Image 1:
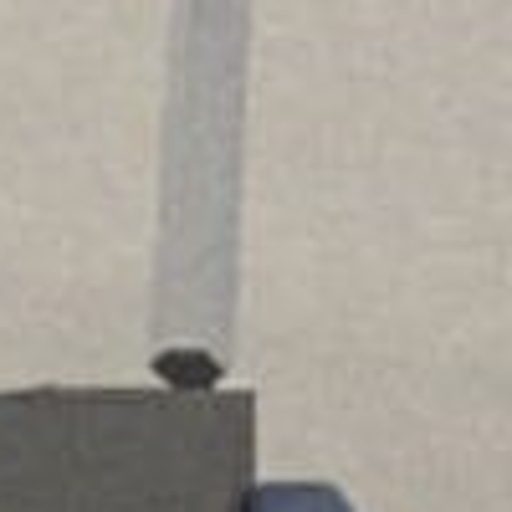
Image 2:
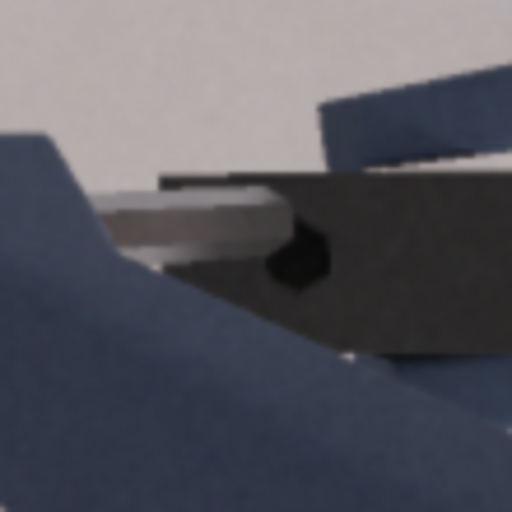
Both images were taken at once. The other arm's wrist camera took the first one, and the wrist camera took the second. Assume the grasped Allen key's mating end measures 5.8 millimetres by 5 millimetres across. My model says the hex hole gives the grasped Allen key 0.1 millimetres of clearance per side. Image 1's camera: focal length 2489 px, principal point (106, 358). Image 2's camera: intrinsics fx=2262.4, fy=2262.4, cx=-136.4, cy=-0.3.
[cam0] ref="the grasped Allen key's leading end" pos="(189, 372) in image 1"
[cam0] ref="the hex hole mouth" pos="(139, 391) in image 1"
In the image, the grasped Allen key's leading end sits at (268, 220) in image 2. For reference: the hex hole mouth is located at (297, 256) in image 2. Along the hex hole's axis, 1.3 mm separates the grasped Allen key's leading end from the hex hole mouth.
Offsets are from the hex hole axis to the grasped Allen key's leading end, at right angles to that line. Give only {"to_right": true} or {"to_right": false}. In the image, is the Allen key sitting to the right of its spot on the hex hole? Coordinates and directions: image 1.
{"to_right": true}
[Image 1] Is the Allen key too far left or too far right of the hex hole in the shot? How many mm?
Right, 3 mm
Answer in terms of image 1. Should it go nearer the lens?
Yes
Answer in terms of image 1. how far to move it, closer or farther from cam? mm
closer, 2 mm
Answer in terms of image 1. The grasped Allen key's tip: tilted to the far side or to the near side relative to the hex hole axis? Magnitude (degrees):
Near side, 31°
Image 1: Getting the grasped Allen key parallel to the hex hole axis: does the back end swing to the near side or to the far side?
Near side
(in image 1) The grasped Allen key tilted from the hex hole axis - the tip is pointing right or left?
Left
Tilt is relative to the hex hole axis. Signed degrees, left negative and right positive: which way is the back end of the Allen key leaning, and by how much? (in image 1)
+2°
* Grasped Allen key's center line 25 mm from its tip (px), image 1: (207, 67)
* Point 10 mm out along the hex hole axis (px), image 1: (142, 238)
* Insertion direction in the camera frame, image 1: [-0.02, 1.00, 0.01]
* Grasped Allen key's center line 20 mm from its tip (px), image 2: (136, 228)
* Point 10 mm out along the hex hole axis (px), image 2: (300, 261)
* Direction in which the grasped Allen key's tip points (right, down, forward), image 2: [0.65, 0.04, 0.76]
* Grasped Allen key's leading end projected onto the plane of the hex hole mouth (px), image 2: (268, 220)
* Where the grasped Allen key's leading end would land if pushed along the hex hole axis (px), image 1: (189, 391)
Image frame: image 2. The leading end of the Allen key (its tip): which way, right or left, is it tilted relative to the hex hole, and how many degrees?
Right, 31°
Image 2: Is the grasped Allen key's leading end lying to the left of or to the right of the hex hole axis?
Left
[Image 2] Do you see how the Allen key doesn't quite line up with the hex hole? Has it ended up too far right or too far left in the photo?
It's ended up too far left.
